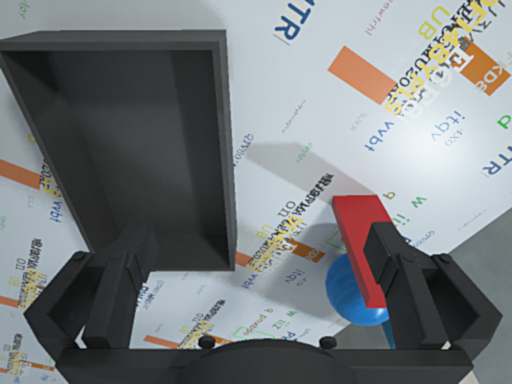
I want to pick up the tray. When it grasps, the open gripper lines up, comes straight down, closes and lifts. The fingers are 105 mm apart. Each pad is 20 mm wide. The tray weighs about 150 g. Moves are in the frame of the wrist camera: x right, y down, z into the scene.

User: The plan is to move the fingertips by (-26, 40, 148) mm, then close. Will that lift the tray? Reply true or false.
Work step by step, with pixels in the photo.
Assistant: Open fingertips: (180, 253) and (285, 253)
Their height above the table: 11 mm
Way in: clear.
Between the pads: nothing. They close 5 mm to the side of it.
Answer: false
